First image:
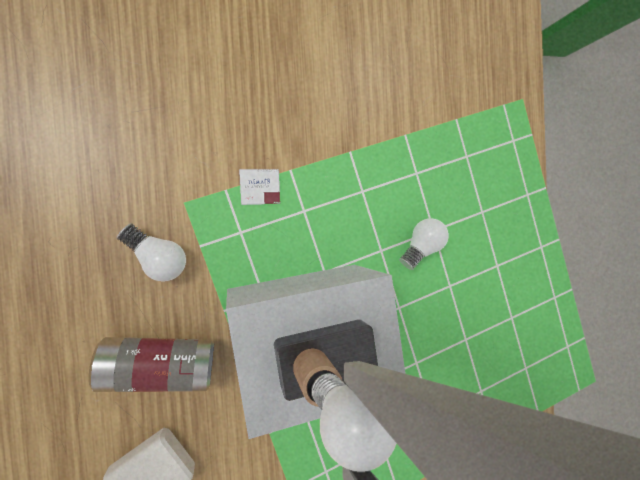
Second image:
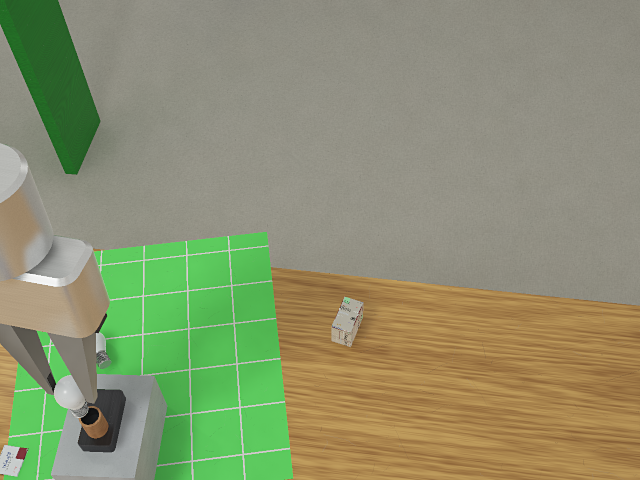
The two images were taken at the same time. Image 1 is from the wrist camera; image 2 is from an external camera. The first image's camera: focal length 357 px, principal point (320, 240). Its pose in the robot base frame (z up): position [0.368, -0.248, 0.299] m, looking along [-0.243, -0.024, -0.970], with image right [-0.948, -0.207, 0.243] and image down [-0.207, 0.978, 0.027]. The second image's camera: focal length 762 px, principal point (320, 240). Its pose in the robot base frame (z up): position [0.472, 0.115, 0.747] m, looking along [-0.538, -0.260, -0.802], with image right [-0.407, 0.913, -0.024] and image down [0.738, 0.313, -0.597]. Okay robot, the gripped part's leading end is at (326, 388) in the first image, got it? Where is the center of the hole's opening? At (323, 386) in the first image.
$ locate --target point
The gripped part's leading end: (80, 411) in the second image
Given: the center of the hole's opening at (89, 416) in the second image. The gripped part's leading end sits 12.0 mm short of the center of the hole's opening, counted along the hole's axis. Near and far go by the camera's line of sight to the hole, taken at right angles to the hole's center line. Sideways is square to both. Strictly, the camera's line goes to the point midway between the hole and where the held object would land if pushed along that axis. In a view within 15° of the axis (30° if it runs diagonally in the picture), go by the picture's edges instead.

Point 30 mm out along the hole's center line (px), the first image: (342, 420)
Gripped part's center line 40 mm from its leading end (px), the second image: (68, 385)
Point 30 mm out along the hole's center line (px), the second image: (80, 401)
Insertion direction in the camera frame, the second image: [0.02, 0.60, 0.80]
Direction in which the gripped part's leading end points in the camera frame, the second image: [0.01, 0.68, 0.73]
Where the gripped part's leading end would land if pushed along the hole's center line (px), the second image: (84, 417)
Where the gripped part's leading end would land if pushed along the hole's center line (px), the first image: (319, 377)
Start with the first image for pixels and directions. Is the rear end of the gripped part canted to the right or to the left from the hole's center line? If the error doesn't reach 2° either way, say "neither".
Right
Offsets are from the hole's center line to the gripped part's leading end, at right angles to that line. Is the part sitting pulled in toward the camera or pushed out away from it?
Pulled in toward the camera, 5 mm.
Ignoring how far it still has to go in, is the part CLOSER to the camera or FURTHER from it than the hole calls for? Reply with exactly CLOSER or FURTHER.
CLOSER
